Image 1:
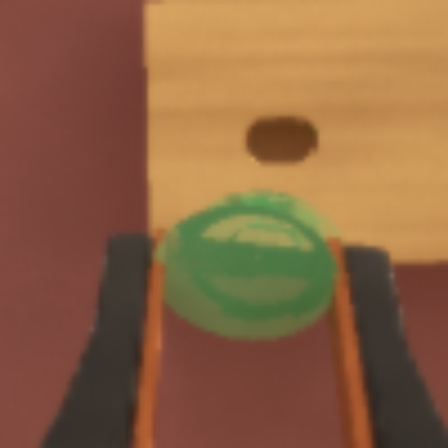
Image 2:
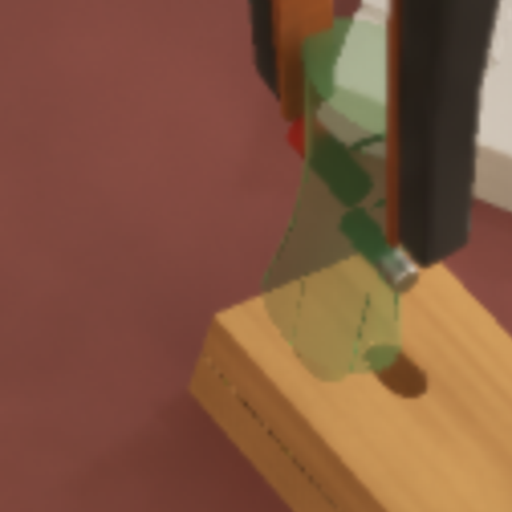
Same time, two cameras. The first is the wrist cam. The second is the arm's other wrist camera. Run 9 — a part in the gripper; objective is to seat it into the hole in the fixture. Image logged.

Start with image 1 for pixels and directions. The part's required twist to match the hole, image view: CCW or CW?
CCW
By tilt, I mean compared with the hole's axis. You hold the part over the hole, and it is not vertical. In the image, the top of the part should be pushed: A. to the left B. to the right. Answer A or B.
B
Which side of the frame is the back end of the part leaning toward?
Left
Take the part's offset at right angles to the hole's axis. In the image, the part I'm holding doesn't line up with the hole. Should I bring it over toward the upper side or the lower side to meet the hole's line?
upper
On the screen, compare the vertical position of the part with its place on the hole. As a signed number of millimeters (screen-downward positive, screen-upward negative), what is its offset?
+9.1 mm
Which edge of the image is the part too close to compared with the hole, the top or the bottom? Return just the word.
bottom
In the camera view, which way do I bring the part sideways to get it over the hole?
To the right
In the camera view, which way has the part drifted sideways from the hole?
To the left
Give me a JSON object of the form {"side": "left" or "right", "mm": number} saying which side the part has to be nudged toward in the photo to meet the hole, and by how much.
{"side": "right", "mm": 1.2}
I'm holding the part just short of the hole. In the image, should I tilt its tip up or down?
Down
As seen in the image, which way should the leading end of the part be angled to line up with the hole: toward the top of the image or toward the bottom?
bottom
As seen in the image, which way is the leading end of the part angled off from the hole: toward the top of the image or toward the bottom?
top
